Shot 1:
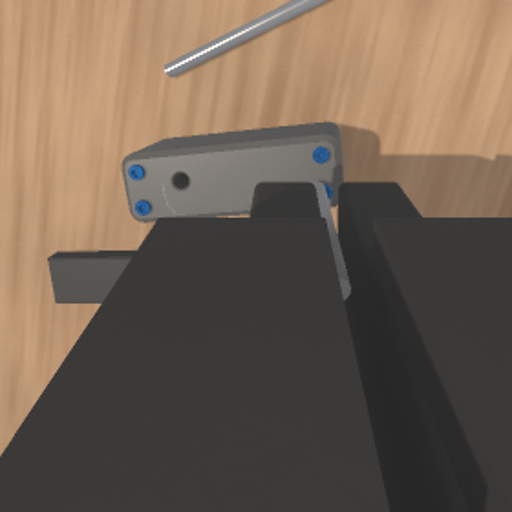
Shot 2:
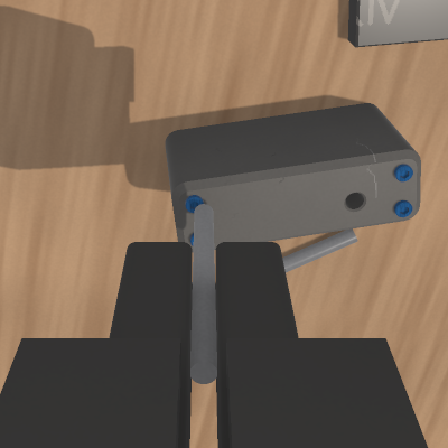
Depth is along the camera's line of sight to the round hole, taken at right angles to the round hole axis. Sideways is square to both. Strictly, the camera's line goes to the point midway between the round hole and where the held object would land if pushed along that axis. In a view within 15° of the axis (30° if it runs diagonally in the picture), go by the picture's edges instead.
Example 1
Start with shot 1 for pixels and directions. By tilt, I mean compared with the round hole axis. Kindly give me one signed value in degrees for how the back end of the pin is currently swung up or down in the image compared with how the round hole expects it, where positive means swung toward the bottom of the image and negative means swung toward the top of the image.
+3°

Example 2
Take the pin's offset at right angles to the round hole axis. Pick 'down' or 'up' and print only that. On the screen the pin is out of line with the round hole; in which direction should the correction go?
up

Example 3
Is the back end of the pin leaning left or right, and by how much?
Right, 6°

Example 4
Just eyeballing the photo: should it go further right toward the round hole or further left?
It should go further left.
